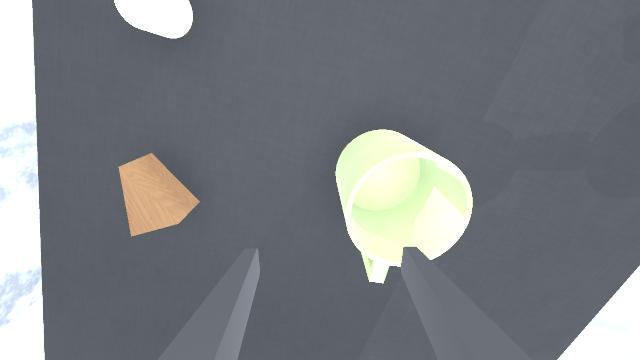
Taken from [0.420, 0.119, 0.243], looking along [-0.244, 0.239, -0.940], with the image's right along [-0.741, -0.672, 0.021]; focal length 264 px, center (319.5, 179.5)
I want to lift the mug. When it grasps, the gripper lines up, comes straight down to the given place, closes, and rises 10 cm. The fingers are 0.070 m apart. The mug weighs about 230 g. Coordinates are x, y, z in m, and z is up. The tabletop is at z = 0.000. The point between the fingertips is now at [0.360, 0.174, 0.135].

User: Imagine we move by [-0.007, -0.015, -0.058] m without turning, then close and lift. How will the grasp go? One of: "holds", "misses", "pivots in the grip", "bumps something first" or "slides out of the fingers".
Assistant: holds
